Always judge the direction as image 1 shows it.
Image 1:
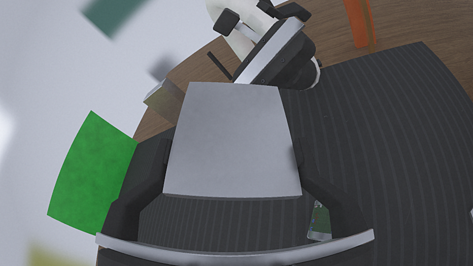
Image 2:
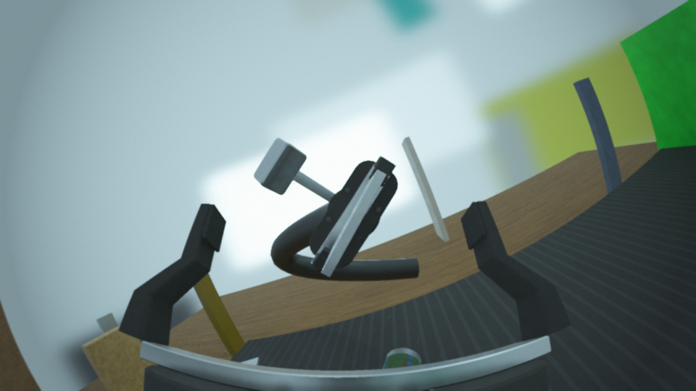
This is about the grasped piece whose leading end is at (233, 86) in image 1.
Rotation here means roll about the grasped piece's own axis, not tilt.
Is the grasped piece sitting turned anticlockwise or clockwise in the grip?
clockwise
